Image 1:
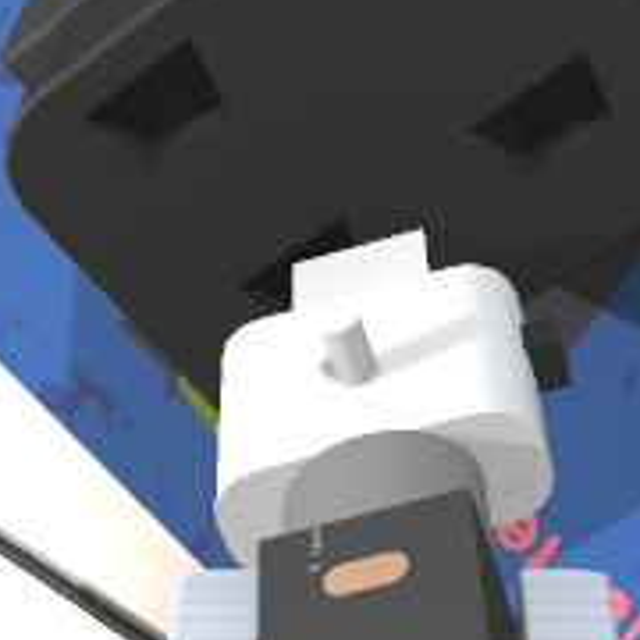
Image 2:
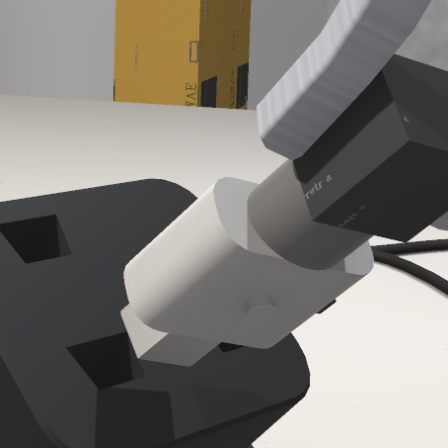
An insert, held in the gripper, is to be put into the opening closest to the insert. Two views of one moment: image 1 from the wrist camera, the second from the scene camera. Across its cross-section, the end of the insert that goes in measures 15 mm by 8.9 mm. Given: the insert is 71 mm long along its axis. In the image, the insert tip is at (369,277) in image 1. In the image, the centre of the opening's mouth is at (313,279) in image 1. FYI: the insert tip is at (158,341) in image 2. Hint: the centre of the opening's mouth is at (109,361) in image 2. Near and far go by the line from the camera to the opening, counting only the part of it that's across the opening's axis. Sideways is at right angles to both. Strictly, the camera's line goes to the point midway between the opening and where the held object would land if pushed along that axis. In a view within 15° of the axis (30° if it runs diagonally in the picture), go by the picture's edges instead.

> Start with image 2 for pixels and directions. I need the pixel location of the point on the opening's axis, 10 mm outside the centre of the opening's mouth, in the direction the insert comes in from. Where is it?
(139,329)
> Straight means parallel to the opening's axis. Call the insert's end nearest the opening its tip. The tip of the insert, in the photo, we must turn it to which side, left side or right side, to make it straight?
right
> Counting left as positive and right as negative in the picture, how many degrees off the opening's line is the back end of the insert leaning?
-5°
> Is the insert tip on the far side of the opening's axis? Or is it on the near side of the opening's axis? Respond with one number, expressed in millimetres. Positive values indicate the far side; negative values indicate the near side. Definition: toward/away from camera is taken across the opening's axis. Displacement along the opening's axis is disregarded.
6.3
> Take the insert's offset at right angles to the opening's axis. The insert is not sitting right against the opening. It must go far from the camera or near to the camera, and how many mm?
Near to the camera, by 6.3 mm.
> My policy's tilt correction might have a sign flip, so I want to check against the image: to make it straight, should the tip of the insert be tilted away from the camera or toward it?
The tip should be tilted toward the camera.
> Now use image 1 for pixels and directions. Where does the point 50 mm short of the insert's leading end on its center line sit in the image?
(390,580)
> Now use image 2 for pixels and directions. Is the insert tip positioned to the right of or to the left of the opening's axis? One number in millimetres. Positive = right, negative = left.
3.7
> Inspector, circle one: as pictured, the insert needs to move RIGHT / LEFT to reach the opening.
Left
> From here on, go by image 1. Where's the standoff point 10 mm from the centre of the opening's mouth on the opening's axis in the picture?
(310,323)
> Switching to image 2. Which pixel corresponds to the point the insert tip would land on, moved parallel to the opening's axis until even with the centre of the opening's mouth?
(141,358)
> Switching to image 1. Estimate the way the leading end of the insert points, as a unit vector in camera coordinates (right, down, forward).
[-0.05, -0.57, 0.82]
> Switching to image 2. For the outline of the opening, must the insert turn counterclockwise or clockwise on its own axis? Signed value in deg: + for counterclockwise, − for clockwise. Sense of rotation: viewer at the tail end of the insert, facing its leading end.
21
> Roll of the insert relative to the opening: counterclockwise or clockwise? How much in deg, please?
Clockwise, 21°
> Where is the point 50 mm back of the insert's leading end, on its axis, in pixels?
(343,186)
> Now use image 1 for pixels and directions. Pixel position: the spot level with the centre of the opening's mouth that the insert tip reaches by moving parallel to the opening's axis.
(369,253)
